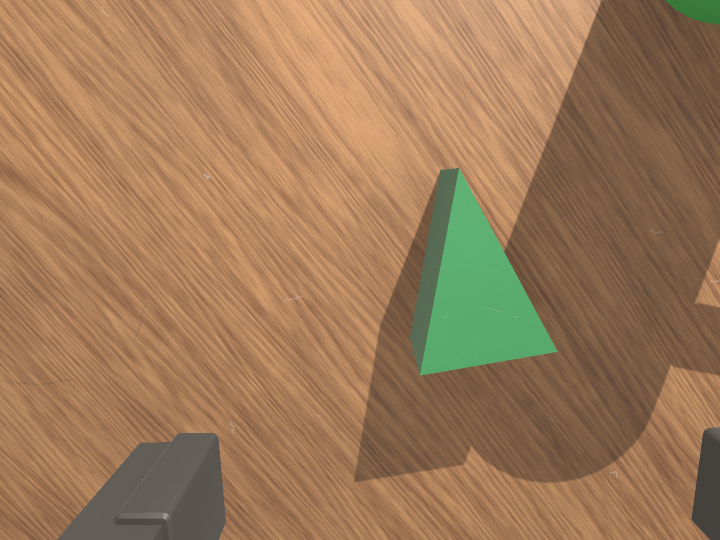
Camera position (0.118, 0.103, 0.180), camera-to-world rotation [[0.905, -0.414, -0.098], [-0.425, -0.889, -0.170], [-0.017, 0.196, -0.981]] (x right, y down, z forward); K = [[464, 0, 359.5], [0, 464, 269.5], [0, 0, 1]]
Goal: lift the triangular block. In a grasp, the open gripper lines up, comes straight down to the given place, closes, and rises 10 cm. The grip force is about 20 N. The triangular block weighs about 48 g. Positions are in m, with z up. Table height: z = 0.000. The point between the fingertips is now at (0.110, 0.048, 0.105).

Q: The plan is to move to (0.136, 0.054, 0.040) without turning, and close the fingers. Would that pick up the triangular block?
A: No
